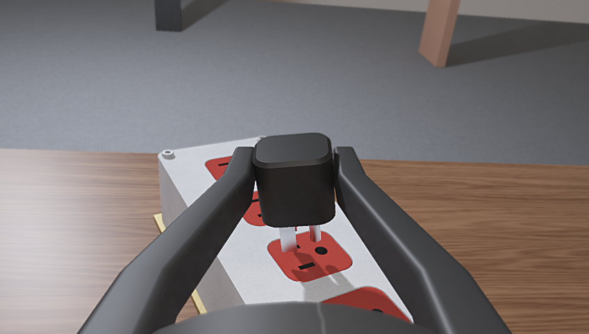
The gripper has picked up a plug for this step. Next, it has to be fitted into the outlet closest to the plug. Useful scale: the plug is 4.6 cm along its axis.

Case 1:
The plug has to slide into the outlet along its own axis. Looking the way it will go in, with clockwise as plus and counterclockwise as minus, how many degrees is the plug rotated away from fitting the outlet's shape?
+29°
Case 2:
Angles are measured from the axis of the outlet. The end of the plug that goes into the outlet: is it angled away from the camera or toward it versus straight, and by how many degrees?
Away from the camera, 5°
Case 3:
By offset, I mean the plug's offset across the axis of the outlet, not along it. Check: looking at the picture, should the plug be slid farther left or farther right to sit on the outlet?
Farther right
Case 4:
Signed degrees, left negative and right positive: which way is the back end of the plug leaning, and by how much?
-9°
